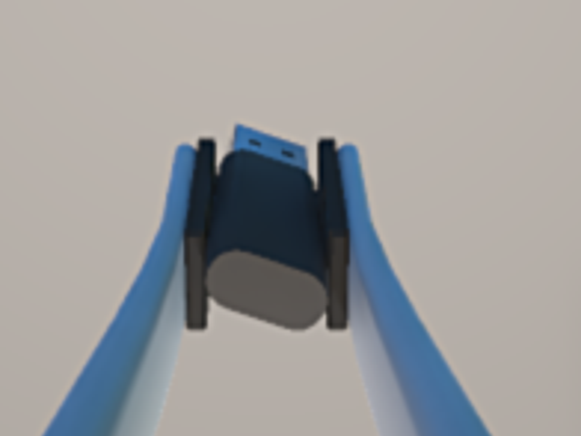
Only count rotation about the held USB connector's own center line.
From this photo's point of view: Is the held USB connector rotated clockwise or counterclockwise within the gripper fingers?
Clockwise
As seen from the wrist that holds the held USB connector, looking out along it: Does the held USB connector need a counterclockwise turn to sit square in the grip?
Yes
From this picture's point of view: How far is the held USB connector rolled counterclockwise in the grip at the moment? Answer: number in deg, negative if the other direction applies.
-19
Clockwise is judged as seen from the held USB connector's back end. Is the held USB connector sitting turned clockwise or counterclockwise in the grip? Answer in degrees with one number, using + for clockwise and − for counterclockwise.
19
